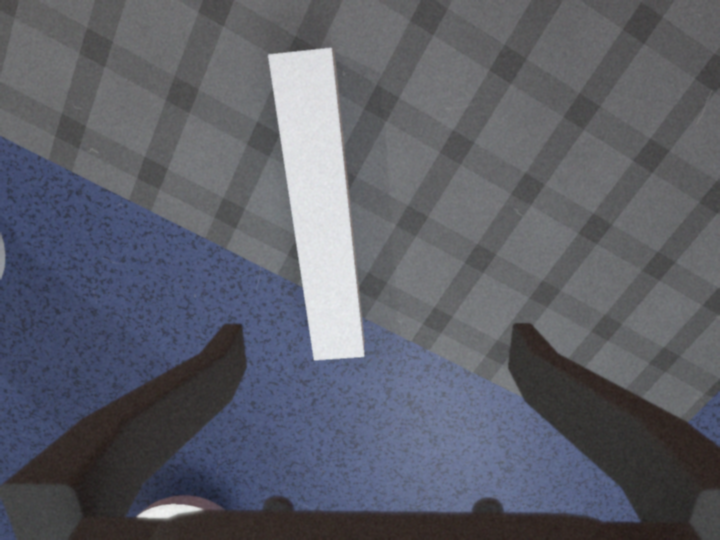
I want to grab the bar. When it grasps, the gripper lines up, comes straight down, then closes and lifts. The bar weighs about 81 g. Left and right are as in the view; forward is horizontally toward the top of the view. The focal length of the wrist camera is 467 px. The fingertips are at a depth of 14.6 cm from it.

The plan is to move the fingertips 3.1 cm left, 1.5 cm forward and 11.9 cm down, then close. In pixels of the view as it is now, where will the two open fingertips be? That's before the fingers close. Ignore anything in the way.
[240, 209] and [393, 208]

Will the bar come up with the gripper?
Yes
